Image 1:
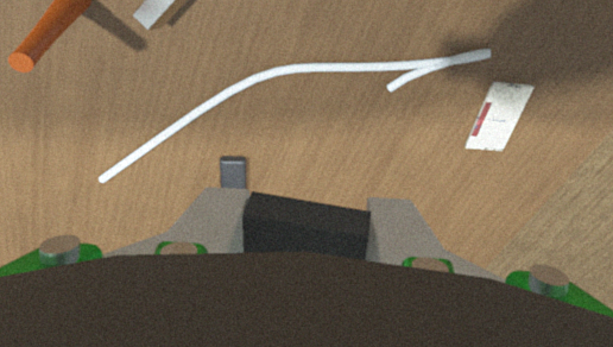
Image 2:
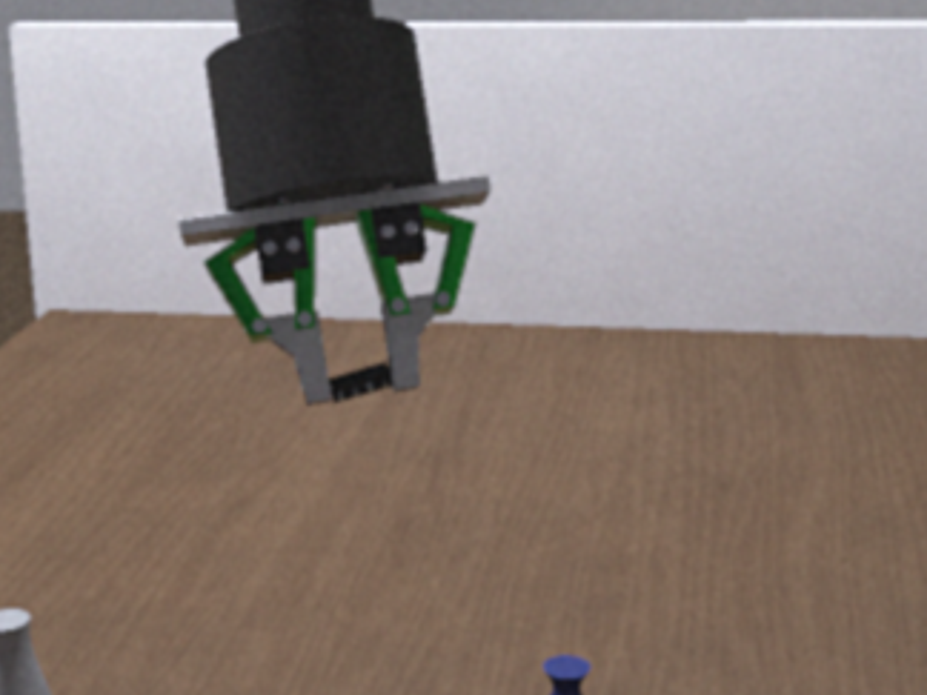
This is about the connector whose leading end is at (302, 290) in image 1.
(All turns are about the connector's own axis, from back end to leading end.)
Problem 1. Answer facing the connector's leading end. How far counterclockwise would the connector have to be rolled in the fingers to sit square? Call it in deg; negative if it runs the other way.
-8
